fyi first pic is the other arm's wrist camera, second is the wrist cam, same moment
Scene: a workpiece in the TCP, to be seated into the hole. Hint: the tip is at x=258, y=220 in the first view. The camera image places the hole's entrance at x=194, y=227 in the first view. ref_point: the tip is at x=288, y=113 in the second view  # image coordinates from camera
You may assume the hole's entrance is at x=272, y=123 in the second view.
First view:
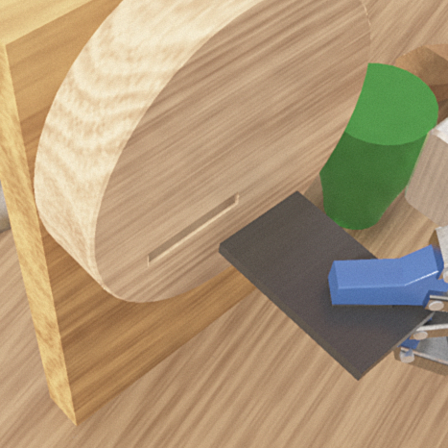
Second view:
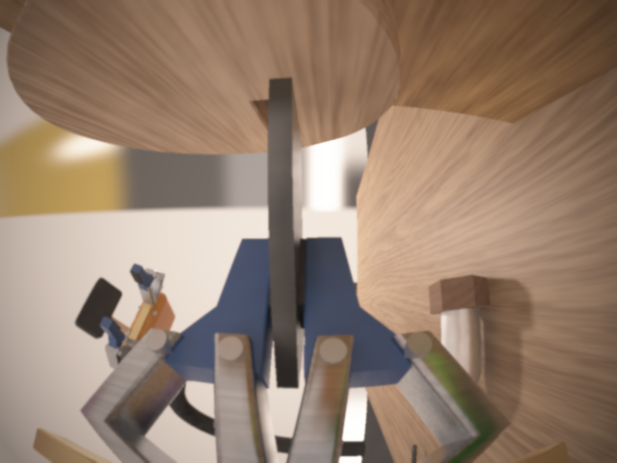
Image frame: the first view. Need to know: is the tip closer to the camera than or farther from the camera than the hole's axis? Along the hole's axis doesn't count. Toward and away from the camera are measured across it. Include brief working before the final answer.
The first view: tip at x=258, y=220, hole at x=194, y=227
The second view: tip at x=288, y=113, hole at x=272, y=123
Let g be the gap along the axis, d the offset away from the first view's camera, and s the offset downward in the first view
s ≈ -15.5 mm
In the first view it looks 14.2 mm out along the axis: 0.9 g + 0.44 d + 0.01 s = 14.2
In the second view it looks 4.0 mm across the axis (right is positive): 0.74 d + 0.67 s = 4.0
Solving: g = 6.4 mm, d = 19.4 mm
=> farther
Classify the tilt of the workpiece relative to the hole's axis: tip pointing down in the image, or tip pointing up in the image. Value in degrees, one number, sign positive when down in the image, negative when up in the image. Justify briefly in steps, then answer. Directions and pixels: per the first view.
Tip at x=258, y=220
50 mm back along its center line: x=369, y=318
If it were straight, that would be at x=370, y=315
The difference has a component of 2.3 px down in the image
At about 3.2 px/mm, that's 2.3 / 3.2 = 0.7 mm
Its back end leans asin(0.7 / 50) = 1° that way, so its tip points up in the image
=> -1
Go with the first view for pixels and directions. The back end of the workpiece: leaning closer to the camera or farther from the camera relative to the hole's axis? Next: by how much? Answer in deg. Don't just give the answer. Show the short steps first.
If it were straight, the workpiece would be seen about 67° from end-on
It's seen about 68° from end-on
Its back end leans 68 - 67 = 1° farther from the camera, so its tip points closer to the camera
=> farther, 1°
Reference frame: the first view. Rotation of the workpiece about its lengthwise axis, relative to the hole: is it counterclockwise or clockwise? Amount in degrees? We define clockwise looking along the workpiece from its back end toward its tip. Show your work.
Across its tip, its midline runs from x=218, y=247 to x=295, y=194
Matched to the hole, that would run from x=218, y=249 to x=296, y=192
So it's rolled about 3° clockwise
=> clockwise, 3°
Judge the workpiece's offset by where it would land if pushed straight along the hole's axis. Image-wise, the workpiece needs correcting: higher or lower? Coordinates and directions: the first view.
Lower
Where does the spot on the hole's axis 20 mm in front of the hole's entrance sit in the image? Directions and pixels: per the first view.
x=238, y=266
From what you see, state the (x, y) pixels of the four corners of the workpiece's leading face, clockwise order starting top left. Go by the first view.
x=219, y=243, x=297, y=190, x=294, y=198, x=217, y=251
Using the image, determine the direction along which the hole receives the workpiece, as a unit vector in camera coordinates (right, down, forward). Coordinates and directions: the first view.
[-0.68, -0.62, 0.39]
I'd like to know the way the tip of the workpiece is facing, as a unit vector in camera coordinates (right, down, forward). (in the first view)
[-0.68, -0.63, 0.37]
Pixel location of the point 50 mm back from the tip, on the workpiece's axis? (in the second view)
x=292, y=308
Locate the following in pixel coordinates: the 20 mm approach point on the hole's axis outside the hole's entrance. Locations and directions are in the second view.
x=270, y=178
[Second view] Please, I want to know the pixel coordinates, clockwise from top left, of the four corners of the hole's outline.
x=251, y=101, x=268, y=100, x=287, y=139, x=275, y=139
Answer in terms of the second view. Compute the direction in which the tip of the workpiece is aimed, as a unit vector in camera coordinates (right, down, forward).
[-0.02, -1.00, -0.02]
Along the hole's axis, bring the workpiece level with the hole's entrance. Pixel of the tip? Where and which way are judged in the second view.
x=289, y=91
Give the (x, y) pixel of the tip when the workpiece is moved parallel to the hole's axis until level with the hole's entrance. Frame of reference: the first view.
x=245, y=209
